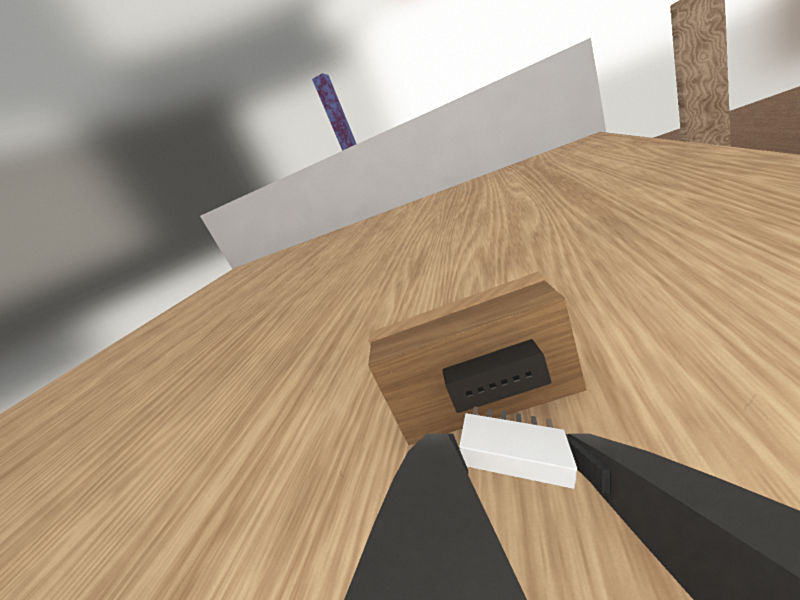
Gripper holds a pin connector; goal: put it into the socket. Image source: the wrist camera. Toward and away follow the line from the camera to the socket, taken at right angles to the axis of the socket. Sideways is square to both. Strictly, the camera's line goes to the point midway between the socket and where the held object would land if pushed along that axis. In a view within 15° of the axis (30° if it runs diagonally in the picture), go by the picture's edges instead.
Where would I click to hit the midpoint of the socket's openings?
[498, 384]

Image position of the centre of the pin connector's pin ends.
[511, 414]

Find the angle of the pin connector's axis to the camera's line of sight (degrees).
27 degrees

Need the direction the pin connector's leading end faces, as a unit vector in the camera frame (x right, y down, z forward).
[0.27, -0.15, 0.95]

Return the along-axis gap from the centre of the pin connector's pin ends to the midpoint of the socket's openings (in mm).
17.9 mm

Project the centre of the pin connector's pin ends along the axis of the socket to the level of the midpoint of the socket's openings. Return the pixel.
[497, 384]

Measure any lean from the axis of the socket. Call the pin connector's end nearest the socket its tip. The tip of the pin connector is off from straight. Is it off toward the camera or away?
away

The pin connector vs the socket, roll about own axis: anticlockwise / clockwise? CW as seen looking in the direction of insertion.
Clockwise

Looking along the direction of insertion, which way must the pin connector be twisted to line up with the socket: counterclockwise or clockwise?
counterclockwise

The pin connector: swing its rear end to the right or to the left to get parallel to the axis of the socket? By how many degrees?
Right, 9 degrees

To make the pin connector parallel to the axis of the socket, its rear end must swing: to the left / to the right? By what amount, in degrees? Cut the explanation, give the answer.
Right, 9 degrees
